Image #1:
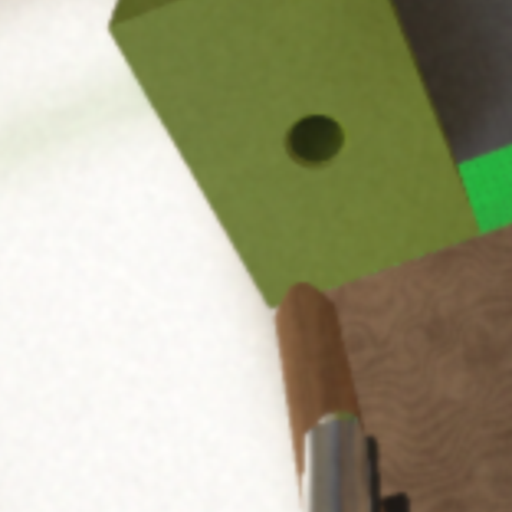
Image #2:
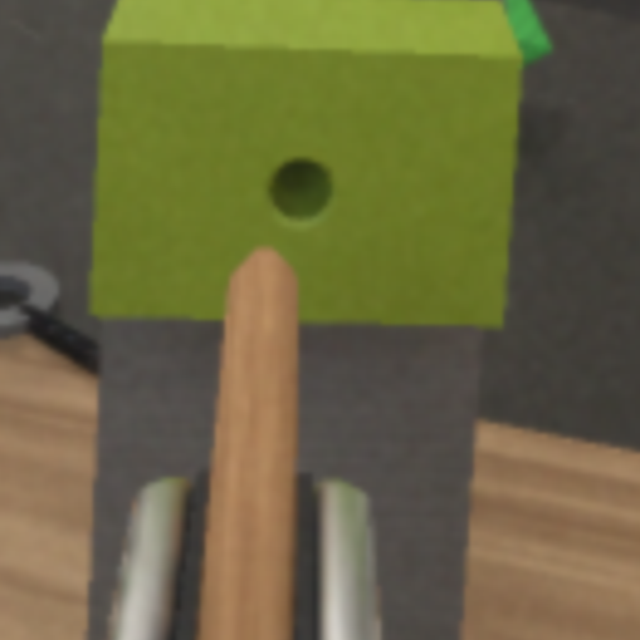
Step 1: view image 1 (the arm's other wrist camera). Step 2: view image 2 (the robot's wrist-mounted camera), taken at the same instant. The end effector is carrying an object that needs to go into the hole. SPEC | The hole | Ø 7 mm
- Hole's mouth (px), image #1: (317, 141)
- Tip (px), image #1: (301, 293)
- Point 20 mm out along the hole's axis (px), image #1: (326, 237)
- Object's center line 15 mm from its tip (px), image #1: (320, 393)
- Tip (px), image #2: (265, 263)
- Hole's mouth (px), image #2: (300, 192)
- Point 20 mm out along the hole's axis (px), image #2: (299, 291)
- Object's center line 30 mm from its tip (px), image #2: (252, 513)
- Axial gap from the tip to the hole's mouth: 23 mm
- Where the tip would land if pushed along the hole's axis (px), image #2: (271, 152)
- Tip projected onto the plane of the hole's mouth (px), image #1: (294, 175)
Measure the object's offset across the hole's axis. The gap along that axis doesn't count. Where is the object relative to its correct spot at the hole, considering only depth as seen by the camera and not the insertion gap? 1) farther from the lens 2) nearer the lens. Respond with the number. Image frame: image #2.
2
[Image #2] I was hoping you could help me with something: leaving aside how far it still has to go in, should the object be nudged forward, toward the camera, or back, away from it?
back
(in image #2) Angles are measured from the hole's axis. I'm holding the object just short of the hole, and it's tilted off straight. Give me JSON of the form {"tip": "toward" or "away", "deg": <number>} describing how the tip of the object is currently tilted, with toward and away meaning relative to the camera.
{"tip": "toward", "deg": 5}
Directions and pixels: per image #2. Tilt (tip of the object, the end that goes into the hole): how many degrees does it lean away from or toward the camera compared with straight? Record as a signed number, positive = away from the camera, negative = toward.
-5°
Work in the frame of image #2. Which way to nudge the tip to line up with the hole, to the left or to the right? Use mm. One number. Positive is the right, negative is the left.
3
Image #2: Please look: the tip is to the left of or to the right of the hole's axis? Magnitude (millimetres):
Left, 3 mm
